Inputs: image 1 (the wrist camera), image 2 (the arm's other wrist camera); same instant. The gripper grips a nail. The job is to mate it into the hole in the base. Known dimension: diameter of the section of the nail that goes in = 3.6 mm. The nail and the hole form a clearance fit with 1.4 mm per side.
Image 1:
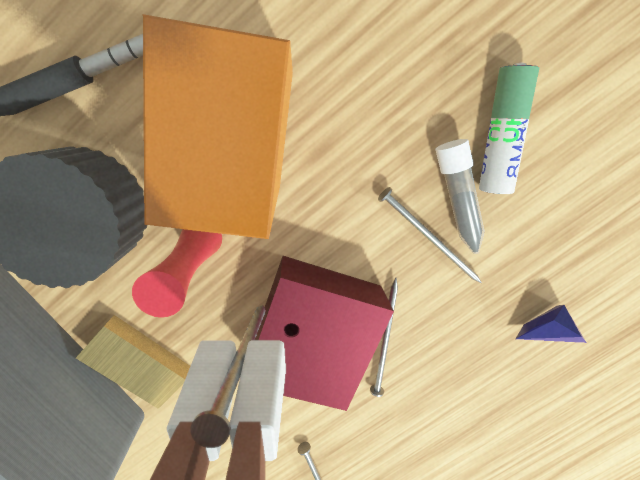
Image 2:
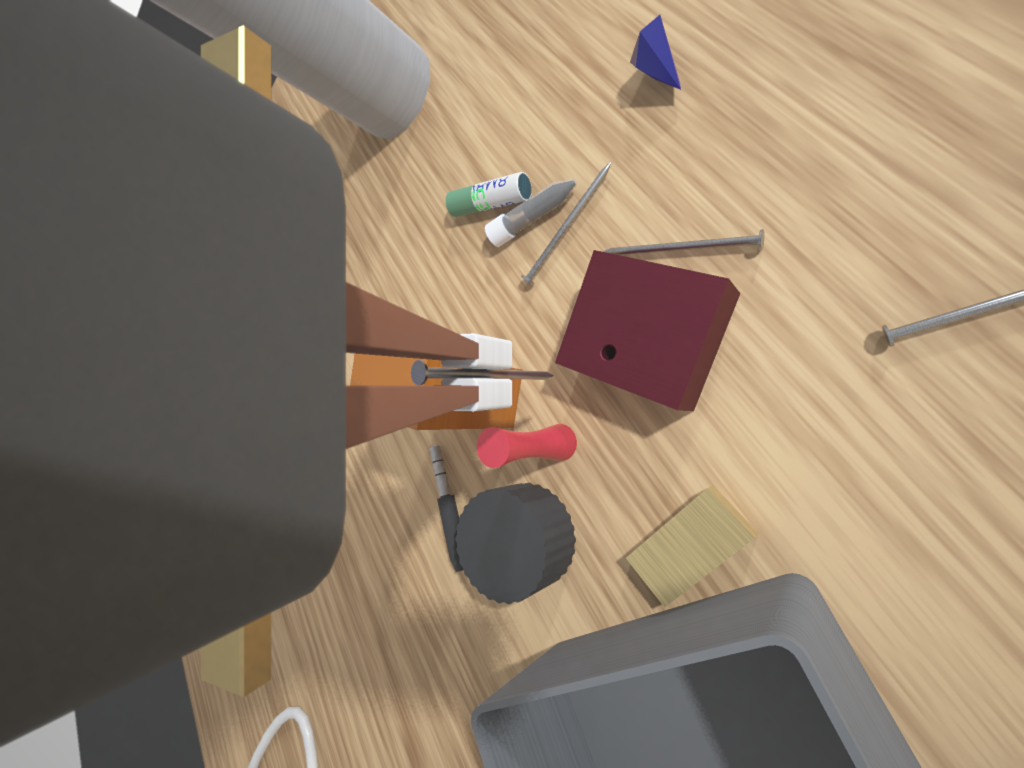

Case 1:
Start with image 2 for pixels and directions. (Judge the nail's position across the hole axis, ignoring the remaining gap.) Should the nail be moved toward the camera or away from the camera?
toward the camera
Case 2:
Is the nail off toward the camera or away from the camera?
away from the camera
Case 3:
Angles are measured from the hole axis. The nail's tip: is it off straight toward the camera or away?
Toward, by 7°.
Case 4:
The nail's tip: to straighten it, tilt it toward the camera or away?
Away, by 7°.
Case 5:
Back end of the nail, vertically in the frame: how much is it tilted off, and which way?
5°, down
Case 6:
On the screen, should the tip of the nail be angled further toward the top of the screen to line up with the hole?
No
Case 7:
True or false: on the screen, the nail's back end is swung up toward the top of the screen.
False
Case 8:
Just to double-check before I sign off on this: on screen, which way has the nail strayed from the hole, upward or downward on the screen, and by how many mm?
Downward, 14 mm
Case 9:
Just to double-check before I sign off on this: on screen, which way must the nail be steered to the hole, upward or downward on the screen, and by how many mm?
Upward, 14 mm
